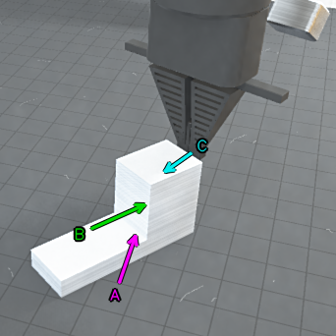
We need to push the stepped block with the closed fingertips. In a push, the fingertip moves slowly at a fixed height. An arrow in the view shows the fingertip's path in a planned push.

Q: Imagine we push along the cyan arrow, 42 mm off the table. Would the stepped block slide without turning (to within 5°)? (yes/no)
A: yes

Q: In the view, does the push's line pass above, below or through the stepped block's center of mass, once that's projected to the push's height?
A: Through it

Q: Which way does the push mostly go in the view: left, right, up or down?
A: left

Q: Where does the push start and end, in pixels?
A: From (190, 153) to (165, 171)
